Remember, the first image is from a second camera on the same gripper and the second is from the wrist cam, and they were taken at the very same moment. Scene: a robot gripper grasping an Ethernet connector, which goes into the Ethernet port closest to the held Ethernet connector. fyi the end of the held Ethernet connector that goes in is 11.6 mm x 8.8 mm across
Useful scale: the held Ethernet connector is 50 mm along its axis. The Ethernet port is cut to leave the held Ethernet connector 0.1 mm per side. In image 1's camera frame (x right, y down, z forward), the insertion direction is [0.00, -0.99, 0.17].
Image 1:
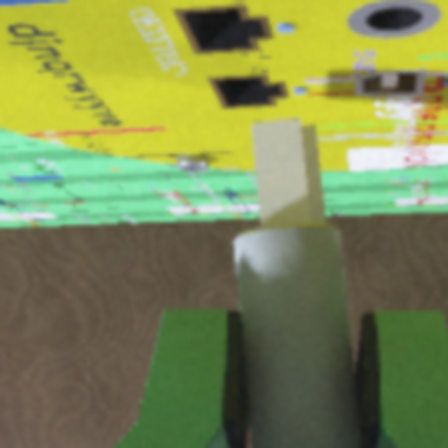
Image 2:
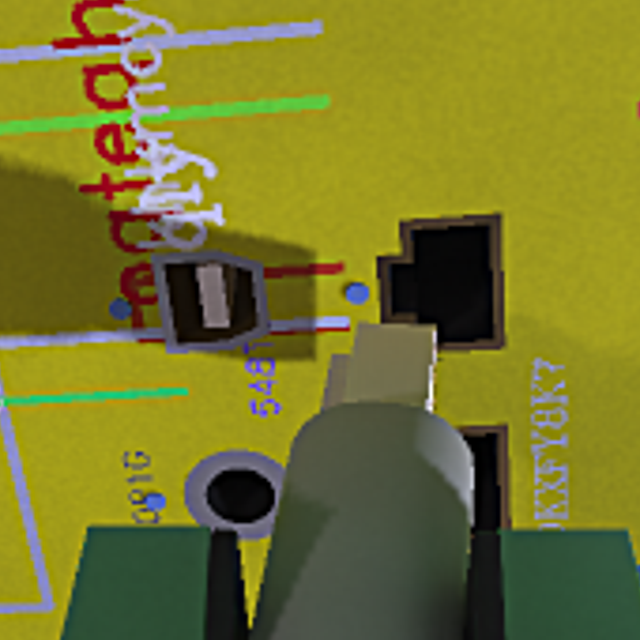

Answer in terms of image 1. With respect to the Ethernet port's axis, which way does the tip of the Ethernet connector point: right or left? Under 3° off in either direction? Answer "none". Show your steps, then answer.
Tip at [276, 132]
30 mm back along its center line: [297, 343]
If it were straight, that would be at [278, 344]
The difference has a component of 18.7 px right
At about 7.38 px/mm, that's 18.7 / 7.38 = 2.5 mm
Its tail end leans asin(2.5 / 30) = 5° that way, so its tip points left
Answer: left
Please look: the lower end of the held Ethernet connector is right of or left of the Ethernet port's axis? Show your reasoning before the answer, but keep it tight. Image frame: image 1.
Tip at [276, 132], Ethernet port at [243, 92]
Gap along the axis ≈ 7.9 mm
Pushed straight in, it lands at [276, 79]
Its miss has a component of 32.6 px right
Scale that way ≈ 6.83 px/mm
Offset = 32.6 / 6.83 = 4.8 mm
Answer: right
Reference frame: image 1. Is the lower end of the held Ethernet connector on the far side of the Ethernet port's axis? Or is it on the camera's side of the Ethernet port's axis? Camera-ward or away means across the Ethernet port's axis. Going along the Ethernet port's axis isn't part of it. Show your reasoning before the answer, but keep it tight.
Image 1: tip at [276, 132], Ethernet port at [243, 92]
Image 2: tip at [395, 379], Ethernet port at [453, 285]
Let g be the gap along the axis, d the offset away from image 1's camera, and s the offset to the right in image 1
s ≈ 4.8 mm
In image 1 it looks 5.6 mm out along the axis: 0.94 g + 0.35 d - 0.01 s = 5.6
In image 2 it looks 7.7 mm out along the axis: 0.51 g - 0.85 d - 0.12 s = 7.7
Solving: g = 7.9 mm, d = -5.0 mm
Answer: camera's side
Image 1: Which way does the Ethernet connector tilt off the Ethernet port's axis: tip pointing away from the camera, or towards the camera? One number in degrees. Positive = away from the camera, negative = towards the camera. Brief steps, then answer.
If it were straight, the Ethernet connector would be seen about 72° from end-on
It's seen about 72° from end-on
Its tail end leans 72 - 72 = 0°
Answer: 0
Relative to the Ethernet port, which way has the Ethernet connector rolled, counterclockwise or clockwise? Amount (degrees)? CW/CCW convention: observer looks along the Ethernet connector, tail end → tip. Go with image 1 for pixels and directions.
clockwise, 4°
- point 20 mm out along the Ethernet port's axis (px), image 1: [243, 223]
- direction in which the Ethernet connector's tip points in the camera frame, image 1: [-0.08, -0.98, 0.18]
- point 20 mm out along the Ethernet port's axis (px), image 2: [462, 415]
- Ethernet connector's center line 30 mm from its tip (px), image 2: [362, 613]
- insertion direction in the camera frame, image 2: [0.09, -0.57, 0.82]
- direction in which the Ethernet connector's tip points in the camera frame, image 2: [0.17, -0.57, 0.80]
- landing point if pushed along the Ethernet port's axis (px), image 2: [395, 331]
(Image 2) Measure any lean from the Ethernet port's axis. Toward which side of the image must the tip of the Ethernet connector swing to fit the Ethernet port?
Left
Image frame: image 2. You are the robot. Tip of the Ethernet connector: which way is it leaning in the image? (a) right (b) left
a
